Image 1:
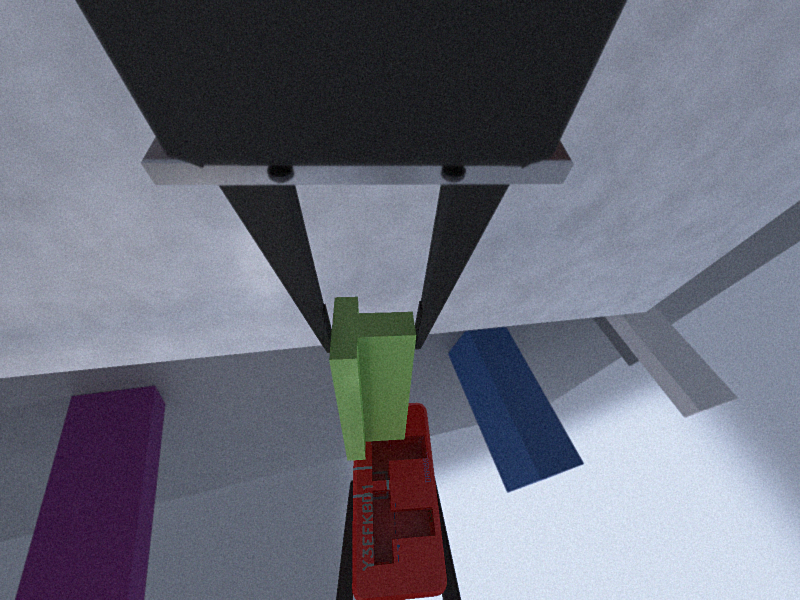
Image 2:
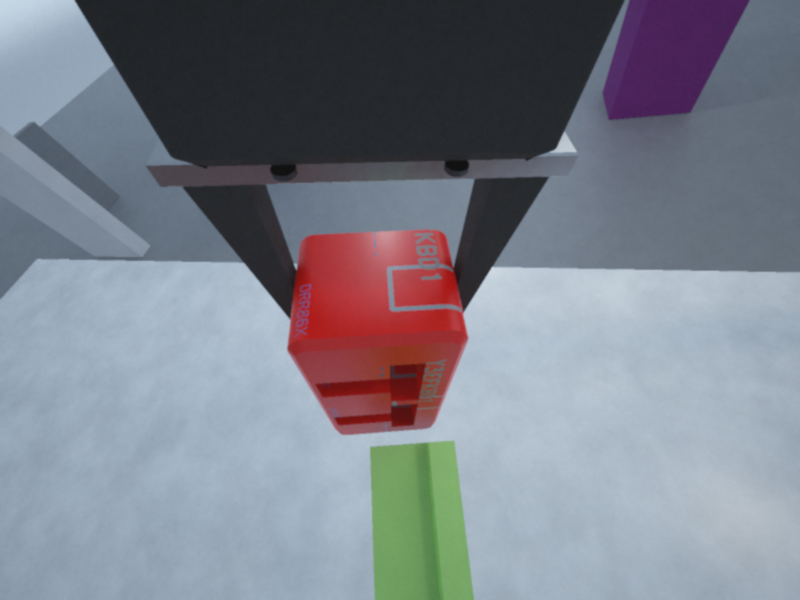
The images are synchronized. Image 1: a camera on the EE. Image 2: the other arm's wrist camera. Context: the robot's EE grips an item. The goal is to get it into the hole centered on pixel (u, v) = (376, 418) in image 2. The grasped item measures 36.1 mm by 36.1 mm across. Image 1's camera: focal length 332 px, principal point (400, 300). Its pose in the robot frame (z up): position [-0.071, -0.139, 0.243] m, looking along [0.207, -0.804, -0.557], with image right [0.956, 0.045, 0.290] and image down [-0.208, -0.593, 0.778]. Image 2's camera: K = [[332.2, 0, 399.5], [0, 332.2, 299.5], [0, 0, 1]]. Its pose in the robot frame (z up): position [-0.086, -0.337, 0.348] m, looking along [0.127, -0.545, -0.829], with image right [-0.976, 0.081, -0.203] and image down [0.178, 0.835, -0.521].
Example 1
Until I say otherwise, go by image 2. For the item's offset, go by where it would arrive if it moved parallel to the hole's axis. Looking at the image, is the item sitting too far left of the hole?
No
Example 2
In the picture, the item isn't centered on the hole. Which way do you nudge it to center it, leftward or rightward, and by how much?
Leftward, 14.6 mm
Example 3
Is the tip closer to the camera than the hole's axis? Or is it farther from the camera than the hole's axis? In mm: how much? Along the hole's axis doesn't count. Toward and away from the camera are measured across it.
10.1 mm farther
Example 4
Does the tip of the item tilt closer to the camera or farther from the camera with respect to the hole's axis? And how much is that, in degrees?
11 degrees closer
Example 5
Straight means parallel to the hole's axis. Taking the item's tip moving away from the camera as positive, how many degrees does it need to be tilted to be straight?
11°
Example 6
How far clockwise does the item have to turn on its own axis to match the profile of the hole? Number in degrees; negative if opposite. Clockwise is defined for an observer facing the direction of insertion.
0
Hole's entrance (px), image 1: (398, 448)
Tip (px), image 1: (376, 430)
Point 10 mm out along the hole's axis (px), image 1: (399, 444)
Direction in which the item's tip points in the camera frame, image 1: [-0.04, 0.72, 0.69]
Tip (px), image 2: (409, 443)
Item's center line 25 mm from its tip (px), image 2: (413, 505)
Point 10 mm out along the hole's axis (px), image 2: (377, 441)
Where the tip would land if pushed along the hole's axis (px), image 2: (407, 421)
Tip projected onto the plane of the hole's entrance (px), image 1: (376, 434)
